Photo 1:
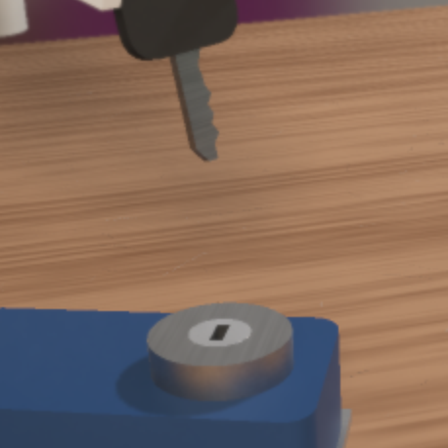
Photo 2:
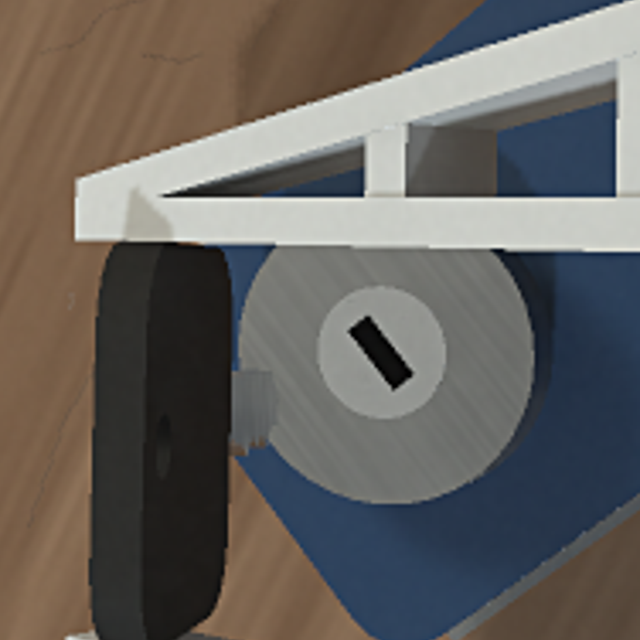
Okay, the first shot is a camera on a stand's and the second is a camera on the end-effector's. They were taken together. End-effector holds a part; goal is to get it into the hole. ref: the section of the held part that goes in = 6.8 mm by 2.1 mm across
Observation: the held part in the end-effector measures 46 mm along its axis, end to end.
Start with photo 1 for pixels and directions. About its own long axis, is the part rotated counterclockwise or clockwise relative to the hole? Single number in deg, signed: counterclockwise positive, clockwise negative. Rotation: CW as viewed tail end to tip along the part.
-40
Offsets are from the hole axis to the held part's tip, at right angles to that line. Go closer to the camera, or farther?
Closer.
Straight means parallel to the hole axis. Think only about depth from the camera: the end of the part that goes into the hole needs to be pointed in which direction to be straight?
Away from the camera
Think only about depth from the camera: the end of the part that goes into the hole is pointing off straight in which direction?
Toward the camera
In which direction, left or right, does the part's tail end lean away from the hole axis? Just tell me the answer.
left
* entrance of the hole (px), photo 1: [219, 332]
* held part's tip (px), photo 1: [211, 159]
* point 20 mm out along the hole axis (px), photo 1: [212, 240]
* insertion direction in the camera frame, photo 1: [0.05, 0.93, 0.37]
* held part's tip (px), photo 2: [265, 411]
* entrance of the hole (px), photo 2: [380, 352]
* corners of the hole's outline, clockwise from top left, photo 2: [347, 330], [368, 314], [414, 374], [393, 391]
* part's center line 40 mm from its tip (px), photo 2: [143, 443]
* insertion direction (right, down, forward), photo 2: [0.47, -0.02, 0.88]
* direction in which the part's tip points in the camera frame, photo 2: [0.31, 0.04, 0.95]
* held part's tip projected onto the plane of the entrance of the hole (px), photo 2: [396, 375]
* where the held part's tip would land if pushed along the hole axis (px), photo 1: [223, 326]
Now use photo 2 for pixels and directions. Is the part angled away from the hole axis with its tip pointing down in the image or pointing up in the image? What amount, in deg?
0°
